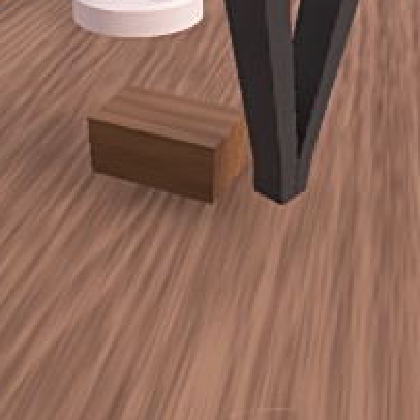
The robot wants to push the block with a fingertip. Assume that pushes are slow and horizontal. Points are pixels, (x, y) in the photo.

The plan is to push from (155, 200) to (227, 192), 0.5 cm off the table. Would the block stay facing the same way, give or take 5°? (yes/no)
no
